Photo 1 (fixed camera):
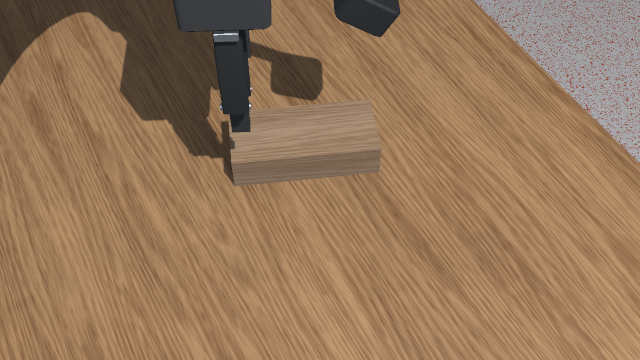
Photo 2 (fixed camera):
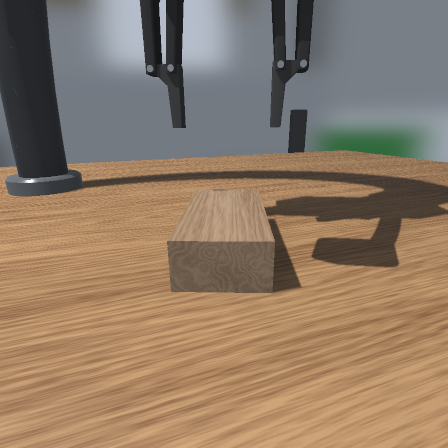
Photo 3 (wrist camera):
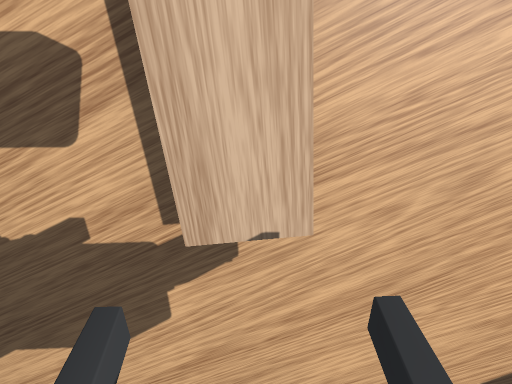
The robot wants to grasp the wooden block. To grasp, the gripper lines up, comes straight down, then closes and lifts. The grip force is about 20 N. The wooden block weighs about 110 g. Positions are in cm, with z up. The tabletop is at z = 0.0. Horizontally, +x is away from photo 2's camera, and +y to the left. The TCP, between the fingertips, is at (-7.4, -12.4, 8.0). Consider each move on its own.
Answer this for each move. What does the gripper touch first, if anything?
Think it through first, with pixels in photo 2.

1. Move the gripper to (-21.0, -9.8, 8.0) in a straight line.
Path of the gripper's tip: (226, 127) to (149, 136)
Height above the table: 8.0 cm to 8.0 cm
Nothing is in the way.
Answer: Nothing

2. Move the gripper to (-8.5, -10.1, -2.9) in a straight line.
Path of the gripper's tip: (226, 127) to (200, 263)
Height above the table: 8.0 cm to -2.9 cm
After 5.4 cm, a finger hits the wooden block at (259, 194).
Answer: The wooden block

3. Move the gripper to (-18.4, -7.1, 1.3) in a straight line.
Path of the gripper's tip: (226, 127) to (120, 278)
Height above the table: 8.0 cm to 1.3 cm
After 10.8 cm, a finger hits the wooden block at (216, 228).
Answer: The wooden block

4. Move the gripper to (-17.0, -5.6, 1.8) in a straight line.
Path of the gripper's tip: (226, 127) to (99, 257)
Height above the table: 8.0 cm to 1.8 cm
After 11.1 cm, a finger hits the wooden block at (189, 225).
Answer: The wooden block
